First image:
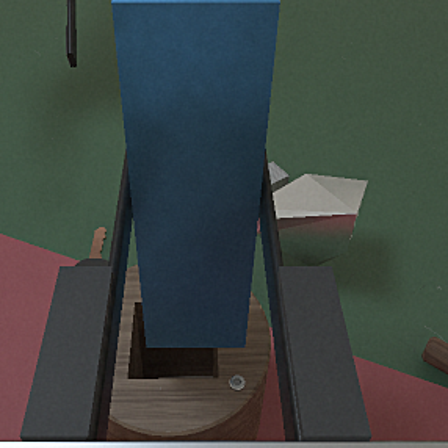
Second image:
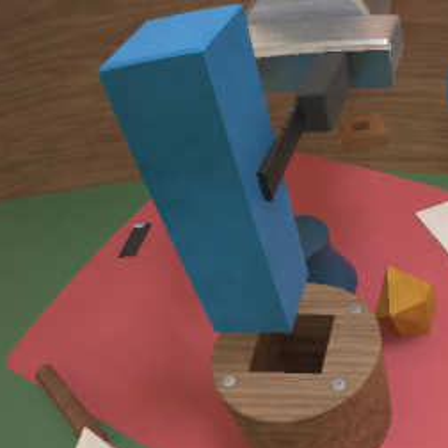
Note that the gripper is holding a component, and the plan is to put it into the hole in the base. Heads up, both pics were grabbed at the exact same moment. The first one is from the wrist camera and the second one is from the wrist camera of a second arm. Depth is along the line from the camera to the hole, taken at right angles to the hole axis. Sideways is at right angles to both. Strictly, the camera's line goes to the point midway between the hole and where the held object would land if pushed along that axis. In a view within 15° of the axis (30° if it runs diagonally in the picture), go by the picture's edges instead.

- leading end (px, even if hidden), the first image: (195, 307)
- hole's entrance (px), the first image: (174, 338)
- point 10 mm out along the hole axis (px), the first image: (173, 325)
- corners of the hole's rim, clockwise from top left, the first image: (134, 301), (215, 301), (218, 378), (127, 378)
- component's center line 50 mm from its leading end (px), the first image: (195, 224)
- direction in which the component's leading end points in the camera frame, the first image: [0.00, 0.77, 0.64]
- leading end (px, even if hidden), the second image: (262, 303)
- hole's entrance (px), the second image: (292, 342)
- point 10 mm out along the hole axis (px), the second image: (287, 330)
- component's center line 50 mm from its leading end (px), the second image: (235, 227)
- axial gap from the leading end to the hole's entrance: 26.9 mm
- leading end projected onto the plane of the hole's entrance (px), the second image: (275, 337)
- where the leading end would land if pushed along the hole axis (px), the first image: (195, 343)
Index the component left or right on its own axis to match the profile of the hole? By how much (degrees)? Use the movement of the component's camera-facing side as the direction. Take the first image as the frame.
0°
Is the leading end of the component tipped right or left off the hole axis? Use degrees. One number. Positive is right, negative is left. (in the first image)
0
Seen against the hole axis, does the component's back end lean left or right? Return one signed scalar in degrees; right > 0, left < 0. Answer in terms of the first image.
0
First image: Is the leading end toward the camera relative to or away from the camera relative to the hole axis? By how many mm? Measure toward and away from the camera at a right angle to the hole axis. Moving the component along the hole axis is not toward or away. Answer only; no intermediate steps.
toward, 3.2 mm
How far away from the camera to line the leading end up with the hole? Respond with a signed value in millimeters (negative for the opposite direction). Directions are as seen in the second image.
-7.1
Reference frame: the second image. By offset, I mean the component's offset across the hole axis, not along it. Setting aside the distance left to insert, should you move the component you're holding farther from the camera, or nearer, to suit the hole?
Nearer
